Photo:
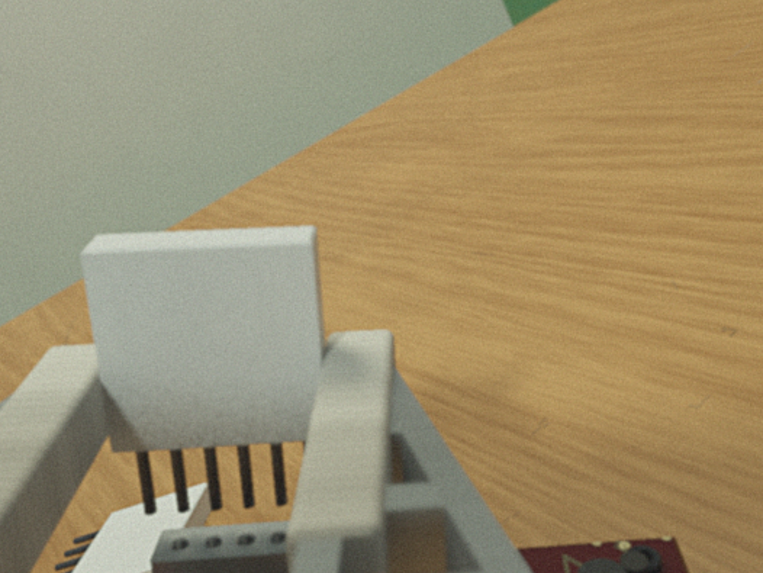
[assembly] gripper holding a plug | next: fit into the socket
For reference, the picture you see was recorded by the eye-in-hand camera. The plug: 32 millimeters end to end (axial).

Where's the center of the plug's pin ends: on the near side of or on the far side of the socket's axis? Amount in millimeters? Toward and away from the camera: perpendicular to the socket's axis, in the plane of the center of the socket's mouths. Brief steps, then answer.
Leading end at (233, 506), socket at (262, 538)
Gap along the axis ≈ 3.2 mm
Pushed straight in, it lands at (235, 530)
Its miss has a component of 13.3 px to the far side
Scale that way ≈ 5.78 px/mm
Offset = 13.3 / 5.78 = 2.3 mm
Final answer: 2.3 mm to the far side
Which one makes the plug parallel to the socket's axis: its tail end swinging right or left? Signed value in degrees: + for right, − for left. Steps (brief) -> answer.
Leading end at (233, 506)
30 mm back along its center line: (204, 252)
If it were straight, that would be at (204, 252)
The difference has a component of 0.3 px left
At about 10.55 px/mm, that's 0.3 / 10.55 = 0.0 mm
Its tail end leans asin(0.0 / 30) = 0° that way
Final answer: 0
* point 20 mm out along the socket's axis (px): (245, 375)
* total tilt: 0°
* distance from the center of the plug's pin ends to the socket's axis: 3.6 mm
